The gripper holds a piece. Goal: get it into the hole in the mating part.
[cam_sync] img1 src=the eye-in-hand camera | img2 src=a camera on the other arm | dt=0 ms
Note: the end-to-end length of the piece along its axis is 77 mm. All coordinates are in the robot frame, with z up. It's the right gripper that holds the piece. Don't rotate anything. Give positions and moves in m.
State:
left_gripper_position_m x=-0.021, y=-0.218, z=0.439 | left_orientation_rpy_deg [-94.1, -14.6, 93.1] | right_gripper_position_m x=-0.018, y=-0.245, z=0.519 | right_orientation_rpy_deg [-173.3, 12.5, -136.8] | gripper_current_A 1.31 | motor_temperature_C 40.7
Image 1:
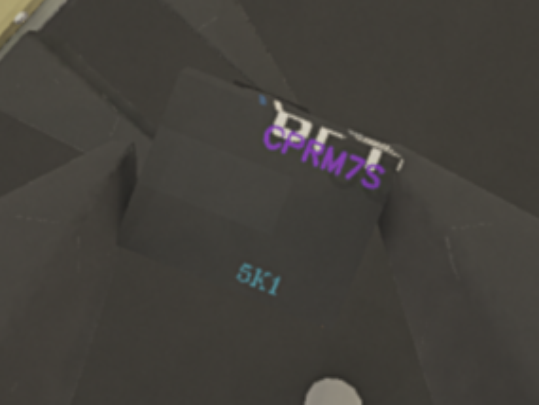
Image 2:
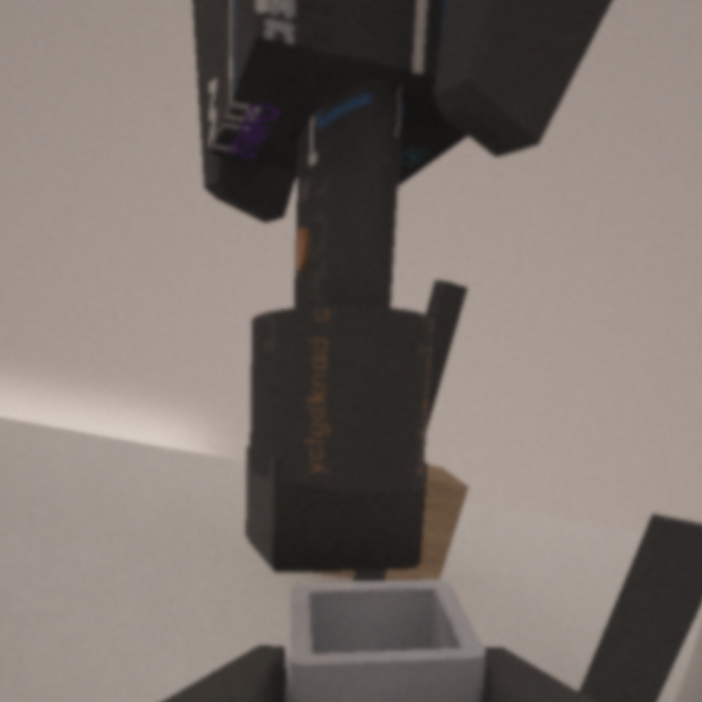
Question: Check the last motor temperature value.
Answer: 40.7 C
